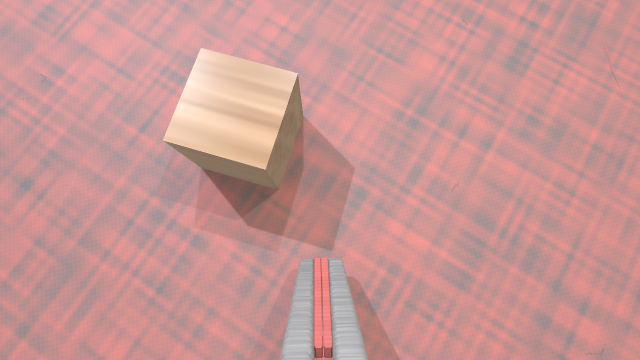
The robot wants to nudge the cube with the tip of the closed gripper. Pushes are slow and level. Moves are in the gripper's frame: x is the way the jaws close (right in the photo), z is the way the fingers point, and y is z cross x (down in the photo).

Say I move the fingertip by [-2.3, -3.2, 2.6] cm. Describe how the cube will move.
It slides along with almost no turn.
